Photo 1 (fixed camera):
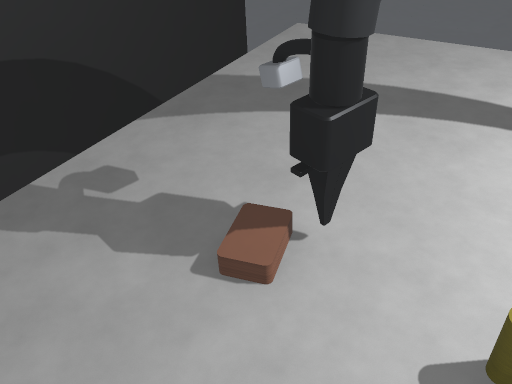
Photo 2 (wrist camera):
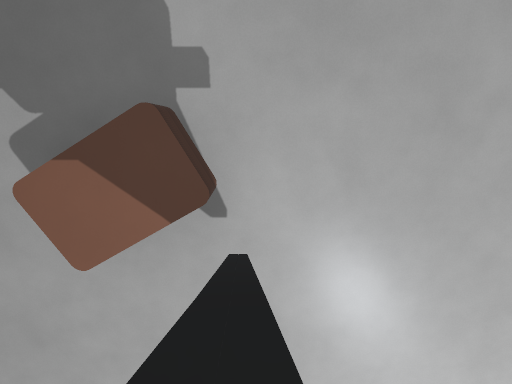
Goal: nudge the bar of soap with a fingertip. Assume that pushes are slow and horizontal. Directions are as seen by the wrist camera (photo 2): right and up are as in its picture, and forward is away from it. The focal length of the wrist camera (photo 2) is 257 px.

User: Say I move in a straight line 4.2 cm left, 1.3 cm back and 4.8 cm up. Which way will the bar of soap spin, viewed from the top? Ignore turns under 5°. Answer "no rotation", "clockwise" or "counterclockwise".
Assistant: counterclockwise

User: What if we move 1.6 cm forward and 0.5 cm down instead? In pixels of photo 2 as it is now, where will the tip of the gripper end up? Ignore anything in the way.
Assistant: (239, 257)

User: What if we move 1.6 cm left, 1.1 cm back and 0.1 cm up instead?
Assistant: (206, 259)

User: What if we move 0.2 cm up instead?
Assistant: (238, 253)

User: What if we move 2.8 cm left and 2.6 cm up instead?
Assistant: (190, 212)

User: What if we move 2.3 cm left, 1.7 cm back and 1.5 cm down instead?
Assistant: (190, 294)
